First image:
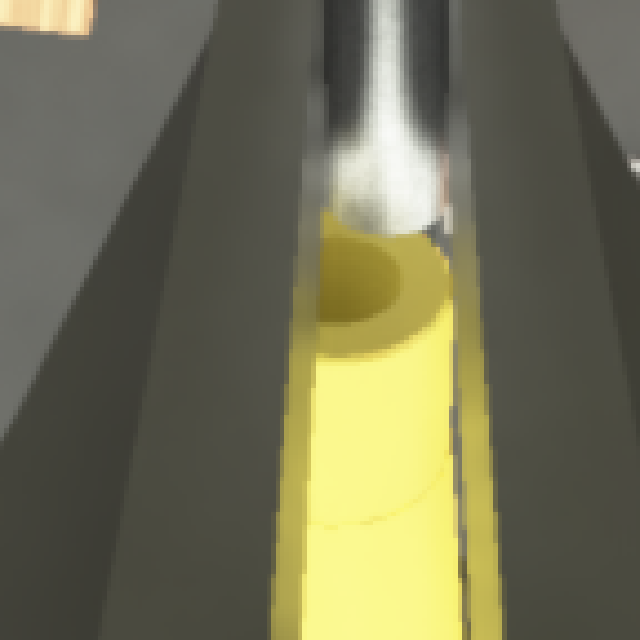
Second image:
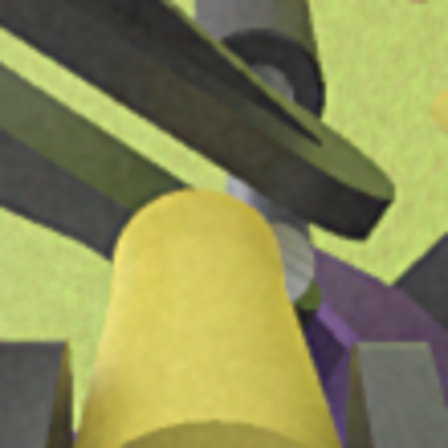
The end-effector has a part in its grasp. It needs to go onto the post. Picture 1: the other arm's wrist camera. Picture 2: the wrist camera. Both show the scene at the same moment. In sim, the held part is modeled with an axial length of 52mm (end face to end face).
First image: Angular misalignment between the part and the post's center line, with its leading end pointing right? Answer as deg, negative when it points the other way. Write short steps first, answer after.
Leading end at (336, 279)
20 mm back along its center line: (332, 545)
If it were straight, that would be at (338, 555)
The difference has a component of 6.3 px left
At about 16.2 px/mm, that's 6.3 / 16.2 = 0.4 mm
Its back end leans asin(0.4 / 20) = 1° that way, so its leading end points right
Answer: 1
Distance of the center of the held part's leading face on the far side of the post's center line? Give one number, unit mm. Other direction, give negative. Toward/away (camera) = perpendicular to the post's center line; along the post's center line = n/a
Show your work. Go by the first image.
The first image: leading end at (336, 279), post at (387, 198)
The second image: leading end at (197, 268), post at (270, 264)
Let g be the gap along the axis, d the offset away from the first image's camera, and s the offset to the right in the first image
s ≈ -3.1 mm
In the first image it looks 4.6 mm out along the axis: 0.83 g - 0.57 d - 0.01 s = 4.6
In the second image it looks -0.2 mm out along the axis: 0.31 g + 0.59 d - 0.75 s = -0.2
Solving: g = 1.9 mm, d = -5.3 mm
Answer: -5.3
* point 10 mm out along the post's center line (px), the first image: (387, 336)
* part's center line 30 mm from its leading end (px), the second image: (204, 420)
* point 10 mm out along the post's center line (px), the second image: (273, 304)
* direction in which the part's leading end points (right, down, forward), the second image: [-0.05, -0.23, 0.97]
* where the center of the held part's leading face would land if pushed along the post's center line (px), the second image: (198, 260)
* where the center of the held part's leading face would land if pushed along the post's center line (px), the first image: (335, 251)
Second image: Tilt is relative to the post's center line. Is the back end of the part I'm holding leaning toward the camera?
No.
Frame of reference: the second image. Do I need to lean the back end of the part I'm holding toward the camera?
Yes.
